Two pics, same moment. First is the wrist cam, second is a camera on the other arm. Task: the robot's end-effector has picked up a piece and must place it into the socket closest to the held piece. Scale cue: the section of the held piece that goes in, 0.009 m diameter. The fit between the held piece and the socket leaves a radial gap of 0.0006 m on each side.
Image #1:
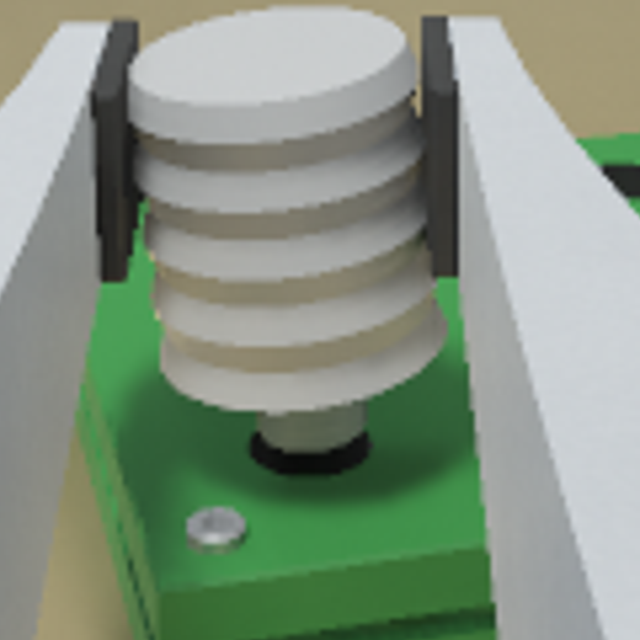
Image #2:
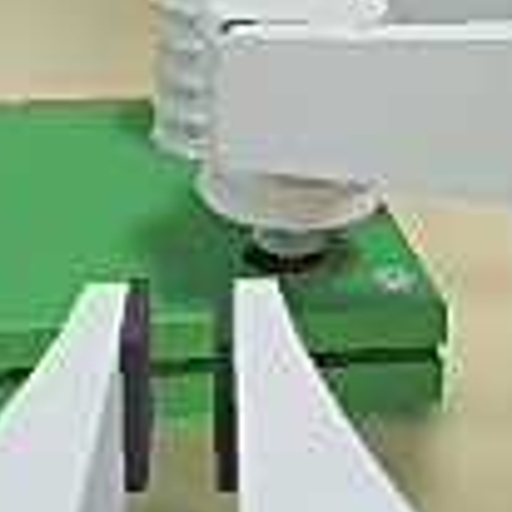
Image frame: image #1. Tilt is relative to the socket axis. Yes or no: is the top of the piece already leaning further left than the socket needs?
yes
